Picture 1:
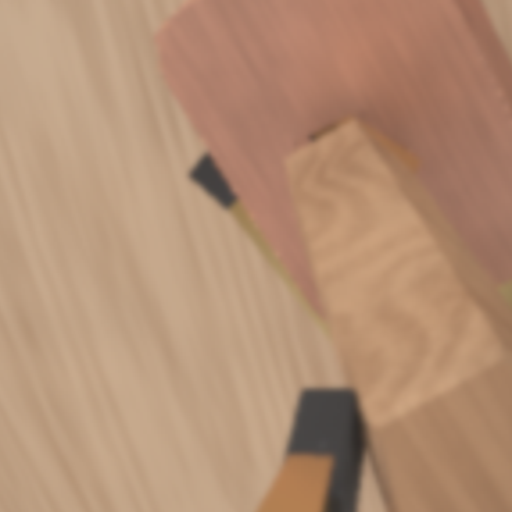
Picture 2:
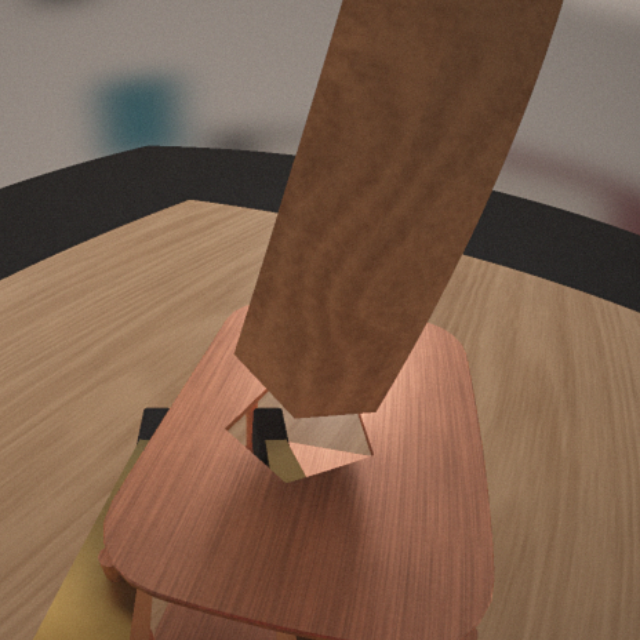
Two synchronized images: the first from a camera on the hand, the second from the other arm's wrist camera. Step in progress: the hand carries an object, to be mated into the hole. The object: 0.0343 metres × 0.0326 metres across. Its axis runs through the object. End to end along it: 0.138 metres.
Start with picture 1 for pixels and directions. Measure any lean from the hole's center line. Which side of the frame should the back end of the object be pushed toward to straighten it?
Left

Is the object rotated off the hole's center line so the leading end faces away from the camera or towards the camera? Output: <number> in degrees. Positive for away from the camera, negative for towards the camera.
11.1

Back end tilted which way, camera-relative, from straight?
Toward the camera.

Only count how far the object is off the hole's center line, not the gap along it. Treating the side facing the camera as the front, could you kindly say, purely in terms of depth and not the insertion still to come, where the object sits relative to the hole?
In front of it

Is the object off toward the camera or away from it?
toward
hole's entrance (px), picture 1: (355, 171)
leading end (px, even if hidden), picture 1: (344, 183)
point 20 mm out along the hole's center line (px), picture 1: (348, 202)
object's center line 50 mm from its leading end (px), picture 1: (376, 248)
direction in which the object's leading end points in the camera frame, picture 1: [-0.25, -0.40, 0.88]
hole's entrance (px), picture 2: (302, 425)
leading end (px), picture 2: (308, 373)
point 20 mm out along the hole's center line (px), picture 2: (308, 357)
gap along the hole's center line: 13.6 mm
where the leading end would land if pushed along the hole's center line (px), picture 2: (304, 418)
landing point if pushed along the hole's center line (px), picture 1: (349, 162)
